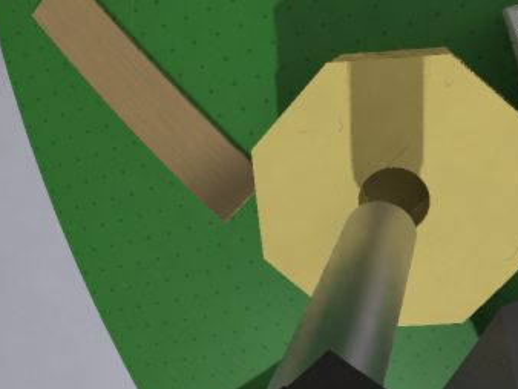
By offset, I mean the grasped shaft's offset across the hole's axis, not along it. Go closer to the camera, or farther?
Closer.

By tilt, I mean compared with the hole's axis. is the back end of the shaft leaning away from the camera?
yes

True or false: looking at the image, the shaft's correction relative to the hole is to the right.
True

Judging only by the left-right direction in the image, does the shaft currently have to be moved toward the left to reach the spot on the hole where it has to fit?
No

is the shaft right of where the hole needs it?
no

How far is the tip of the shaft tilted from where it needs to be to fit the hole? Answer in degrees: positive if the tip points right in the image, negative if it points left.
+4°

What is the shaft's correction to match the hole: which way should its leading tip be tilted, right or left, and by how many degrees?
Left, 4 degrees

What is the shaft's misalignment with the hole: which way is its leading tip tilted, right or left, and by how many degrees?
Right, 4 degrees
